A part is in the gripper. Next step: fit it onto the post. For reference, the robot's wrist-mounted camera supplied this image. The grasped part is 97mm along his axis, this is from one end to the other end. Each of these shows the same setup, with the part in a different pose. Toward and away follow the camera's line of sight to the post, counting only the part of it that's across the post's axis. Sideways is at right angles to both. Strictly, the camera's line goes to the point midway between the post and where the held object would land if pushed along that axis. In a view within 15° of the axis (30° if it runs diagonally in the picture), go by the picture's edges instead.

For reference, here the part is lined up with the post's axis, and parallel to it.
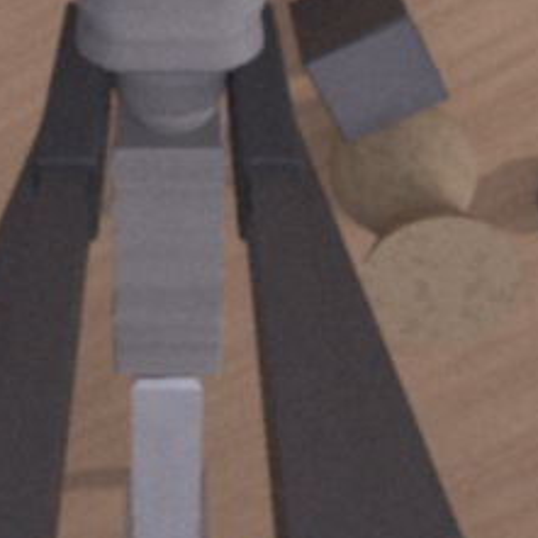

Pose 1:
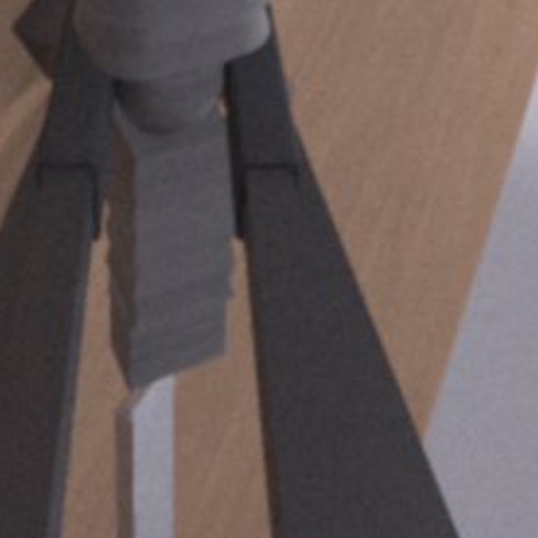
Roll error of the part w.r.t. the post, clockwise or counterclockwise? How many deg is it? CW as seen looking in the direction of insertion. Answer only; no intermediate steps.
clockwise, 33°
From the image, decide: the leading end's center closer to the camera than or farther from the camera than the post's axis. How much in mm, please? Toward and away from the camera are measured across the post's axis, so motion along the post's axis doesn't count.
closer, 3 mm
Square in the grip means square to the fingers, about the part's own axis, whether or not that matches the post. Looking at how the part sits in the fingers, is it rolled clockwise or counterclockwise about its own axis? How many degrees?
counterclockwise, 22°
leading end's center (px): (167, 348)
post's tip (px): (144, 386)
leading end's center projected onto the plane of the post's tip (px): (167, 399)
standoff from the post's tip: 12 mm

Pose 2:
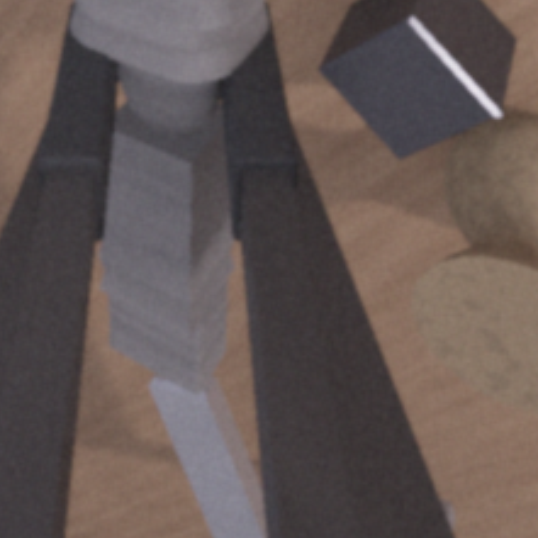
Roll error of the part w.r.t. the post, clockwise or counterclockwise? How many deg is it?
clockwise, 4°
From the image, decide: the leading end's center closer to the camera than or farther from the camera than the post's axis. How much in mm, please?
closer, 2 mm
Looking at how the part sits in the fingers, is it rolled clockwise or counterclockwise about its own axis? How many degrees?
clockwise, 31°
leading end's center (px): (167, 348)
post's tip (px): (180, 377)
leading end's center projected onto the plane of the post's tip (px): (182, 385)
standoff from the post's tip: 8 mm

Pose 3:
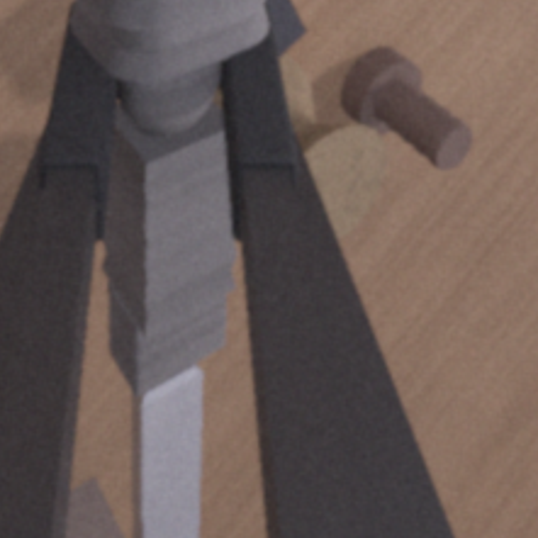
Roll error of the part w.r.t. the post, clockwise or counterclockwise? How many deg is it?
counterclockwise, 1°
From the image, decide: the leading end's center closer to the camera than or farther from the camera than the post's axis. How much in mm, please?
0 mm
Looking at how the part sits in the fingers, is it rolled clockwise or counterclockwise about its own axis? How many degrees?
counterclockwise, 31°
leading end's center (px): (167, 348)
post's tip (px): (167, 374)
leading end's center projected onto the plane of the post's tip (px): (167, 374)
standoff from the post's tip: 6 mm

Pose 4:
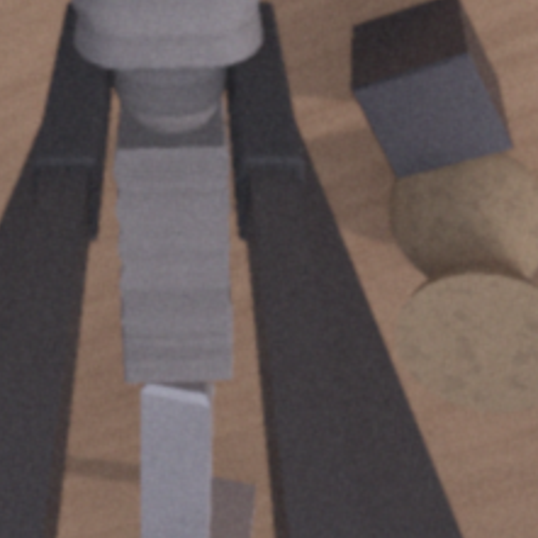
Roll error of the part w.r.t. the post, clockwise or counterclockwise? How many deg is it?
counterclockwise, 12°
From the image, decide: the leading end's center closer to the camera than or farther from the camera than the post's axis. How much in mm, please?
0 mm
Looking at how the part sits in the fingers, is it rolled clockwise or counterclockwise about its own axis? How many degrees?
0°
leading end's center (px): (178, 355)
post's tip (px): (177, 383)
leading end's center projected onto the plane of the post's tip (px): (178, 382)
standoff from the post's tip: 6 mm

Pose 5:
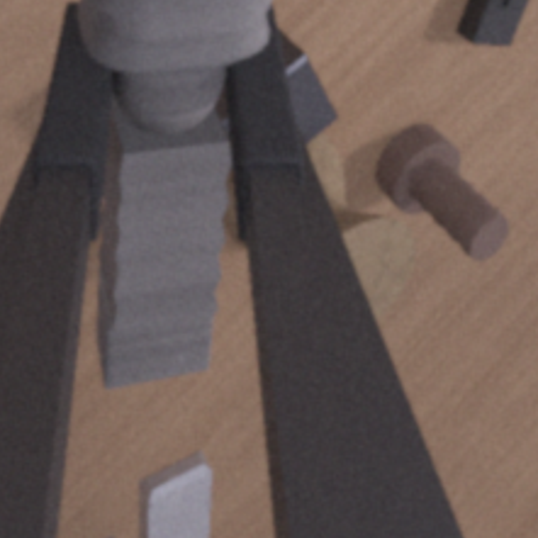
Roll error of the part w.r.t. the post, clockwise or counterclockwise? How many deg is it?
clockwise, 12°
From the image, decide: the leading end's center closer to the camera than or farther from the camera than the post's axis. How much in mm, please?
farther, 3 mm
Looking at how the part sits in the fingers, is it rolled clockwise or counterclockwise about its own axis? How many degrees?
counterclockwise, 13°
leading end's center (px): (151, 354)
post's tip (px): (175, 471)
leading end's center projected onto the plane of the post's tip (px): (149, 449)
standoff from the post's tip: 22 mm

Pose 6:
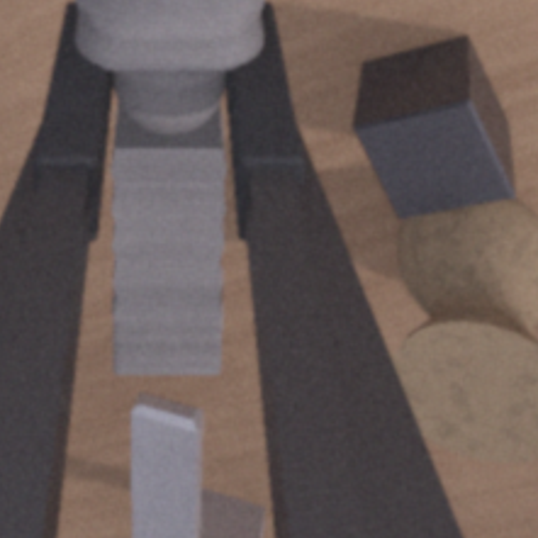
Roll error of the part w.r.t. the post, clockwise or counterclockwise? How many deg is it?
counterclockwise, 17°
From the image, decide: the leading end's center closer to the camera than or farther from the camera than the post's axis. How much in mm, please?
0 mm
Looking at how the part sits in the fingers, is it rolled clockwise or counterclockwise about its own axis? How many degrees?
0°
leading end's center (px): (167, 348)
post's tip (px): (167, 406)
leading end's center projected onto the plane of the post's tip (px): (167, 406)
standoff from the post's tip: 13 mm

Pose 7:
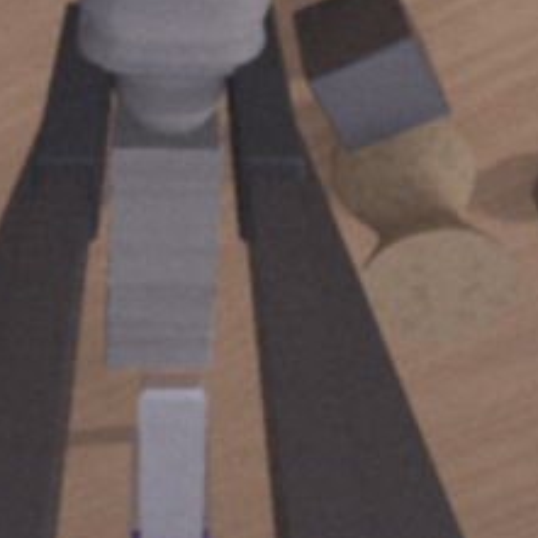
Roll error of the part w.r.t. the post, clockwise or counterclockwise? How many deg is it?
0°
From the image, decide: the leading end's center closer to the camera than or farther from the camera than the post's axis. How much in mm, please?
closer, 1 mm
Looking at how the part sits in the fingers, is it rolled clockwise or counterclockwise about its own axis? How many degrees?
0°
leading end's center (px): (157, 342)
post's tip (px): (172, 383)
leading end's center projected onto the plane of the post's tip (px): (157, 390)
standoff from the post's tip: 12 mm
